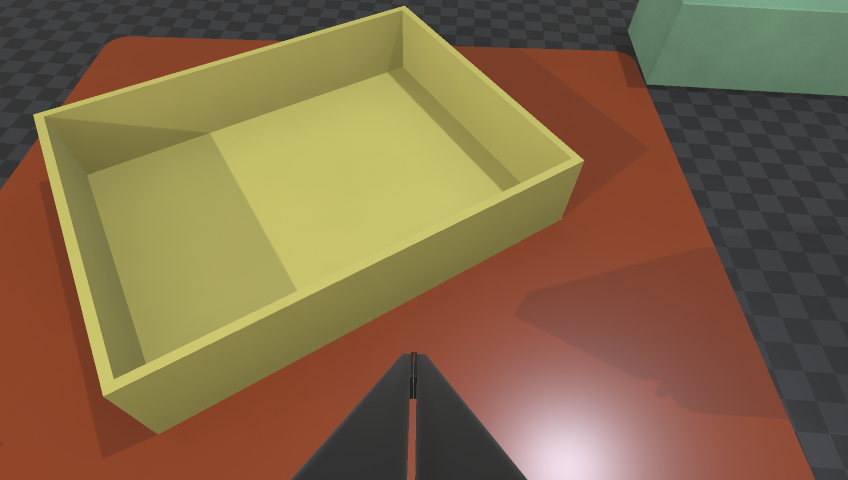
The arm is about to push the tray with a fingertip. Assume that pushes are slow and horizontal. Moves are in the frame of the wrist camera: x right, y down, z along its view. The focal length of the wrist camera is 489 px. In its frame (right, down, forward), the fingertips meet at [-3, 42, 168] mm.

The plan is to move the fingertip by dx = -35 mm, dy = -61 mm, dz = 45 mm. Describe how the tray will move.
It slides along with almost no turn.

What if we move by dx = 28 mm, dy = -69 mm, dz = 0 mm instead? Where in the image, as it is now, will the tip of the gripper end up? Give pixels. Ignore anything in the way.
[494, 160]

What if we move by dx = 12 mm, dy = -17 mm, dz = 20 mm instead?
[447, 306]

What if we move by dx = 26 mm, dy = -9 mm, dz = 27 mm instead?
[479, 323]

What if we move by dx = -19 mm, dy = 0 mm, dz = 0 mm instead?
[359, 362]
